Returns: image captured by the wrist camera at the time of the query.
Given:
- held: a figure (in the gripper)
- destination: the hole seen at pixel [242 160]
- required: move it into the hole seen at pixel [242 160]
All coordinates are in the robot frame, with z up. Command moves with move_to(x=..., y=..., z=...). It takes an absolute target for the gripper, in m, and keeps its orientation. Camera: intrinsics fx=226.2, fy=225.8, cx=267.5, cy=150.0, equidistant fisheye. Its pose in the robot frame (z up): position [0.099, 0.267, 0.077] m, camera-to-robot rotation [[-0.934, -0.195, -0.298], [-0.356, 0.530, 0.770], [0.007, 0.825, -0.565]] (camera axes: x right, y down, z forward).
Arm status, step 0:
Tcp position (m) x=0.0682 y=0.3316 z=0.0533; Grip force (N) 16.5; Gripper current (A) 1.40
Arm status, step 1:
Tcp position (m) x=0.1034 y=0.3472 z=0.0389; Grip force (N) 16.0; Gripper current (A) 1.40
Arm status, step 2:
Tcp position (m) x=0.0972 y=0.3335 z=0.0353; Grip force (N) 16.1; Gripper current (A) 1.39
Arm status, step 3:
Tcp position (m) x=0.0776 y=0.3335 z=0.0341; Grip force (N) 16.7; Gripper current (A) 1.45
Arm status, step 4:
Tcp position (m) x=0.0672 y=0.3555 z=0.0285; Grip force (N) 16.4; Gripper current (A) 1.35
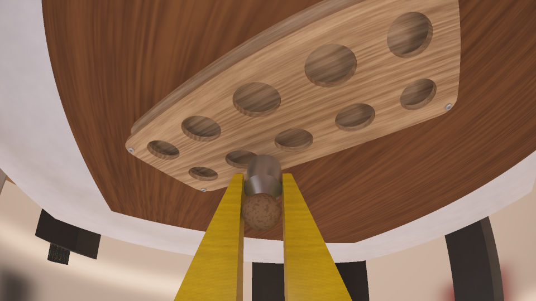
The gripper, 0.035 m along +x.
move_to(x=0.1022, y=0.3555, z=0.0285)

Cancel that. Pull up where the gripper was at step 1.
x=0.1034 y=0.3472 z=0.0389

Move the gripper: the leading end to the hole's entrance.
move_to(x=0.0790, y=0.3574, z=0.0245)
